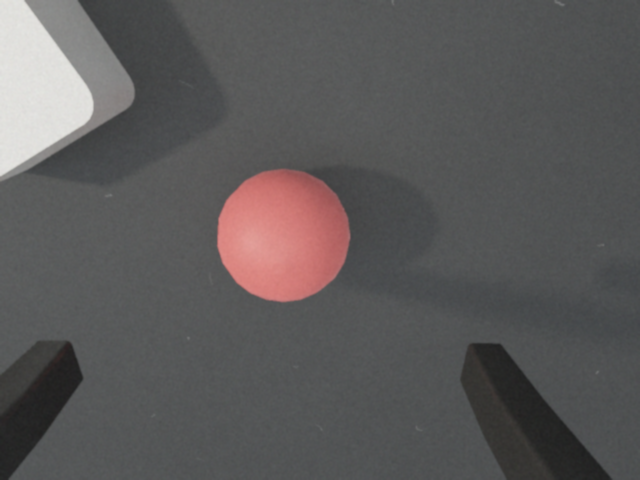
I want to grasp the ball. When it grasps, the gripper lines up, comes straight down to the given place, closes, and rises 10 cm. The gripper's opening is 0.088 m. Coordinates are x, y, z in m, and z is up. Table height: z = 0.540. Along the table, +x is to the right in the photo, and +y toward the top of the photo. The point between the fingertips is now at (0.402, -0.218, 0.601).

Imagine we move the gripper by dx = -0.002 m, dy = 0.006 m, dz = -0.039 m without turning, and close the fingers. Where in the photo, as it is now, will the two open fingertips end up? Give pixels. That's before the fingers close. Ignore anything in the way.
(133, 255) and (419, 257)

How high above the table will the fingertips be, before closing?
0.023 m

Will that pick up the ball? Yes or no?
Yes
